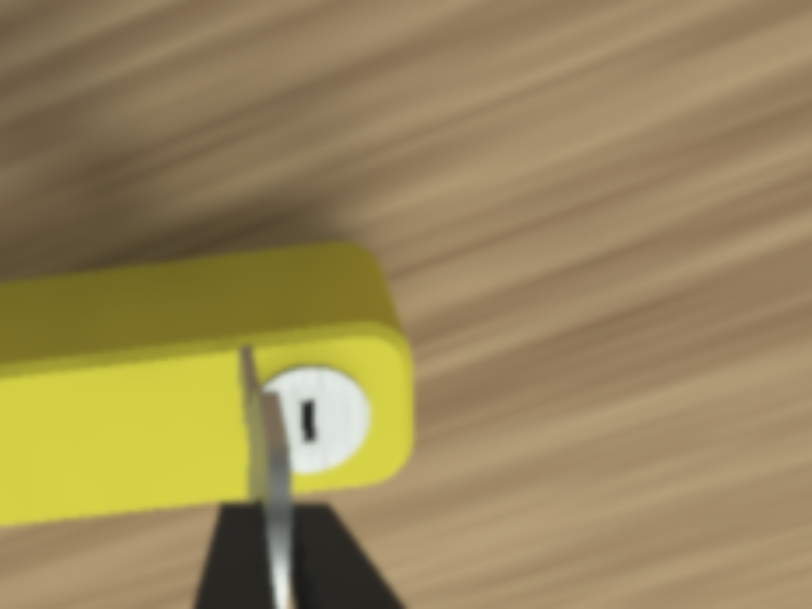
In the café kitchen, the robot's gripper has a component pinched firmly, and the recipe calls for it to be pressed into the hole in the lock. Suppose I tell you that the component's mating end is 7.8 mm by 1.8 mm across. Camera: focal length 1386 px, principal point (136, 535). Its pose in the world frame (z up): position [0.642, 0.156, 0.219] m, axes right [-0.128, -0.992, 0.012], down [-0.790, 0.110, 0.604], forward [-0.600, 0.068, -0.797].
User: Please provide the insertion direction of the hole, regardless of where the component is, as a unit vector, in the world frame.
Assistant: [0.00, 0.00, -1.00]
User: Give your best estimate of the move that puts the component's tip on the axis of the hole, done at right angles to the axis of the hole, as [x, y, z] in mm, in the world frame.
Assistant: [-14.2, -9.4, 0.0]
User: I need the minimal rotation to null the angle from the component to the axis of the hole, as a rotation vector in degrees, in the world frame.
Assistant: [0, -2, 0]
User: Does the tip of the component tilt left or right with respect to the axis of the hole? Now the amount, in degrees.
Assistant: 1° left
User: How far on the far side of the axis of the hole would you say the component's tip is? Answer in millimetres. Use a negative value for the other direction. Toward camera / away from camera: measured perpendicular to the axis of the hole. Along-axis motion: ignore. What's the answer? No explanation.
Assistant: -14.9
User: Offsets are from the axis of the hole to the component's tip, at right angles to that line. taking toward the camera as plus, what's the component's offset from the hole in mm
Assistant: +14.9 mm
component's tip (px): (243, 359)
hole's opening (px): (308, 421)
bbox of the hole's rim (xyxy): [299, 399, 316, 443]
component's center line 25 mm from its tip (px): (257, 444)
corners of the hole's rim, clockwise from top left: (299, 400), (314, 399), (316, 442), (302, 443)
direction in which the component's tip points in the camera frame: [-0.01, -0.57, 0.82]
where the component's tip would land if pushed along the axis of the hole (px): (242, 351)
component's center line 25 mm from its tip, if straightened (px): (256, 450)
